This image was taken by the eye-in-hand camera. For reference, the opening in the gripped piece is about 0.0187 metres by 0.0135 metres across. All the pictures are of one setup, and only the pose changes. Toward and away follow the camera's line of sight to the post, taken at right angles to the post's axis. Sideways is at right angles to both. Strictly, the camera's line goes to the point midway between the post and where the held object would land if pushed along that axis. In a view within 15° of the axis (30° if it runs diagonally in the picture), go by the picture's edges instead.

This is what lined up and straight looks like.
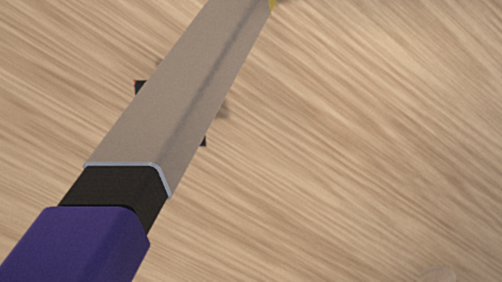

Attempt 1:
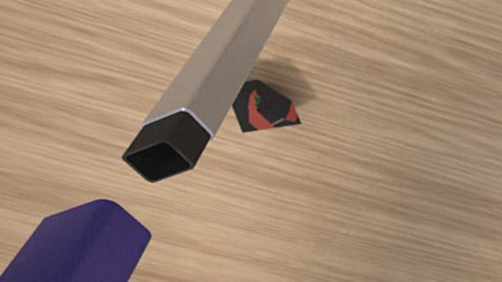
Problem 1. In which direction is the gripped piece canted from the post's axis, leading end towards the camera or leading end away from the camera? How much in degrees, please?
2° away

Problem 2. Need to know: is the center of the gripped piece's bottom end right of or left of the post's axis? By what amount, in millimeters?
3.4 mm left
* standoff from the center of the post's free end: 28.1 mm

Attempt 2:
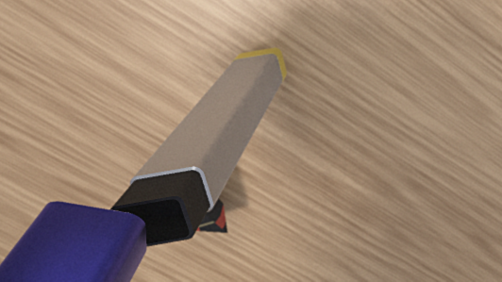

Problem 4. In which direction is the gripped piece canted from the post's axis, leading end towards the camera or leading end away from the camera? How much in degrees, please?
16° towards

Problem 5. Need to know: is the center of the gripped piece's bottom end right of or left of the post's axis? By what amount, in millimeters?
9.1 mm left
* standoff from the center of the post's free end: 6.5 mm

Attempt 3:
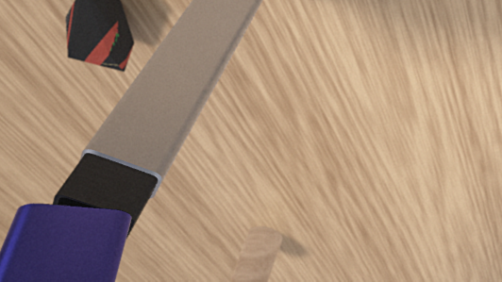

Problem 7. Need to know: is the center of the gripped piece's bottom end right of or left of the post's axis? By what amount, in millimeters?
2.6 mm left
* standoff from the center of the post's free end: 3.9 mm

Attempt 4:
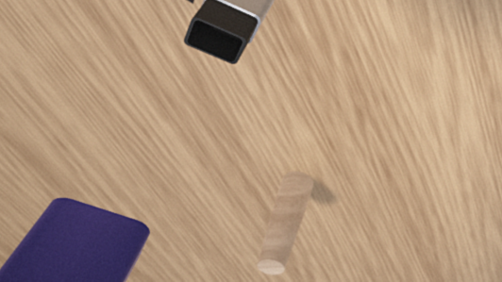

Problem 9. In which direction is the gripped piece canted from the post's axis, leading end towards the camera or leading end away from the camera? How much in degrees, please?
3° away
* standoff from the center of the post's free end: 64.0 mm

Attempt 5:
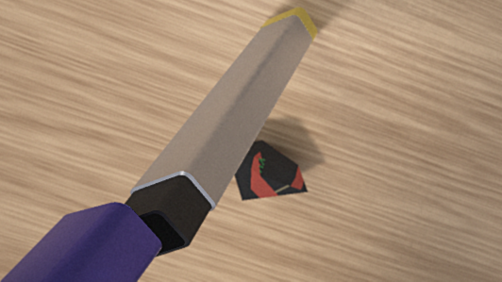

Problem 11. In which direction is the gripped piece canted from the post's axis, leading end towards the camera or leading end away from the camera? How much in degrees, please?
5° towards

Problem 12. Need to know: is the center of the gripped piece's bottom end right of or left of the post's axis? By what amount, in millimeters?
6.9 mm left
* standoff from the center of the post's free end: 2.0 mm

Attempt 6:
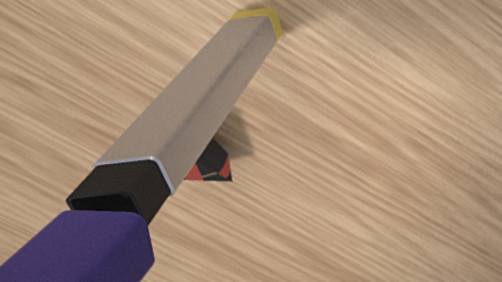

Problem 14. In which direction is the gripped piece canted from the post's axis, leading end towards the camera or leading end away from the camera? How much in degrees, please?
5° away

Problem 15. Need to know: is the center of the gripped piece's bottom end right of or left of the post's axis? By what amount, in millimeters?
3.7 mm right
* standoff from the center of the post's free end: 9.2 mm

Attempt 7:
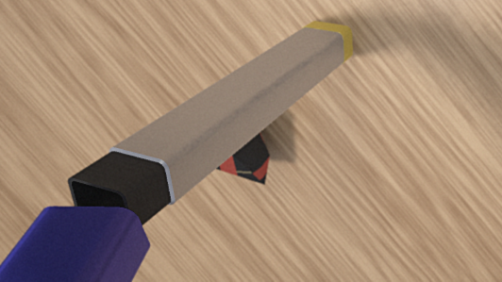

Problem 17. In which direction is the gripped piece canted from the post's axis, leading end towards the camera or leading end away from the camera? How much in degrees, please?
6° away

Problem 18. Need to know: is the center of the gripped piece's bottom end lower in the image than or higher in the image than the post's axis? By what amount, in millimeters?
3.9 mm lower
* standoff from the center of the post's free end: 4.4 mm
